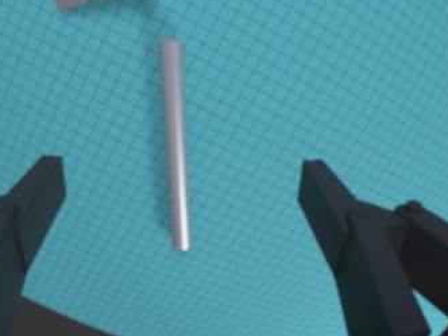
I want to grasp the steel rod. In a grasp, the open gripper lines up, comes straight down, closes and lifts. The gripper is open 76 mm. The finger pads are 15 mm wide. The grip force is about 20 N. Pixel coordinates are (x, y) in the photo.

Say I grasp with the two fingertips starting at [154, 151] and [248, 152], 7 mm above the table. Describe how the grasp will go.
It's held firmly, and lifts cleanly.
